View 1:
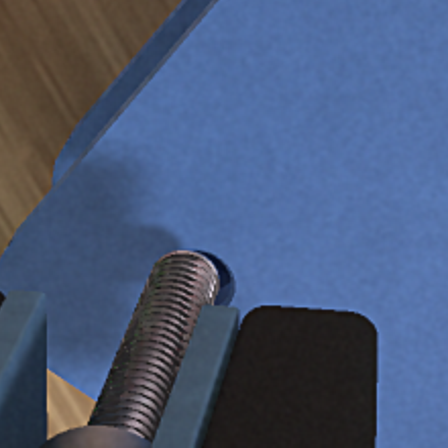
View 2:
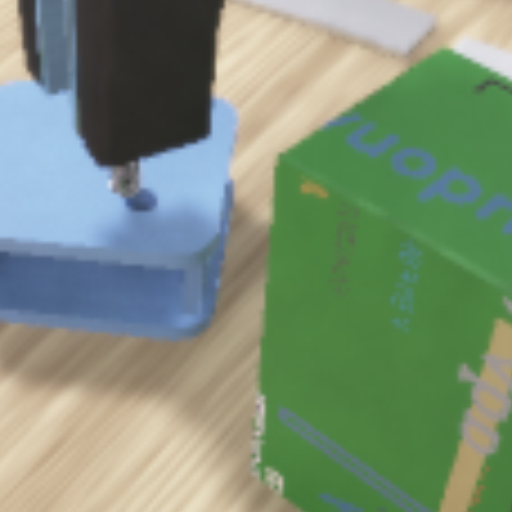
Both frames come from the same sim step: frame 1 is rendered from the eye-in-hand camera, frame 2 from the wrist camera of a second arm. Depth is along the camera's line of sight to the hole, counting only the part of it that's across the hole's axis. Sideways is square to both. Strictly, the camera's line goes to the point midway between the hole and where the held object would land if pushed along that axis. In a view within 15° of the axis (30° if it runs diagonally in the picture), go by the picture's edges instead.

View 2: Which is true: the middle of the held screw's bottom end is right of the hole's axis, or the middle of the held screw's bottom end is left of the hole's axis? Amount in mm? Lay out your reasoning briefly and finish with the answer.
Tip at (125, 188), hole at (141, 199)
Gap along the axis ≈ 3.5 mm
Pushed straight in, it lands at (126, 204)
Its miss has a component of 15.4 px left
Scale that way ≈ 6.16 px/mm
Offset = 15.4 / 6.16 = 2.5 mm
Answer: 2.5 mm left
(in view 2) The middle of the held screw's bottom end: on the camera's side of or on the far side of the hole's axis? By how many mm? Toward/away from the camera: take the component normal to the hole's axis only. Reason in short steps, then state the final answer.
View 2: tip at (125, 188), hole at (141, 199)
View 1: tip at (185, 277), hole at (194, 284)
Let g be the gap along the axis, d the offset away from view 2's camera, and s the offset to the right in view 2
s ≈ -2.5 mm
In view 2 it looks 1.9 mm out along the axis: 0.77 g + 0.64 d + 0.01 s = 1.9
In view 1 it looks -0.8 mm across the axis (right is positive): 0.99 d - 0.14 s = -0.8
Solving: g = 3.5 mm, d = -1.2 mm
Answer: 1.2 mm to the camera's side
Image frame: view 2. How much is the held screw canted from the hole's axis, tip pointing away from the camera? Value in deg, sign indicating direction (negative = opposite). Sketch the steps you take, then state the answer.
If it were straight, the held screw would be seen about 51° from end-on
It's seen about 51° from end-on
Its tail end leans 51 - 51 = 0°
Answer: 0
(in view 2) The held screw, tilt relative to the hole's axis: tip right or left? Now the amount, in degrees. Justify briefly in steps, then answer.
Tip at (125, 188)
10 mm back along its center line: (123, 138)
If it were straight, that would be at (123, 138)
The difference has a component of 0.0 px right
At about 6.48 px/mm, that's 0.0 / 6.48 = 0.0 mm
Its tail end leans asin(0.0 / 10) = 0° that way
Answer: 0°
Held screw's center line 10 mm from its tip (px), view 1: (153, 360)
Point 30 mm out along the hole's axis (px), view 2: (137, 43)
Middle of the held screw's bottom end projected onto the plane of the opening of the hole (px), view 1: (195, 251)
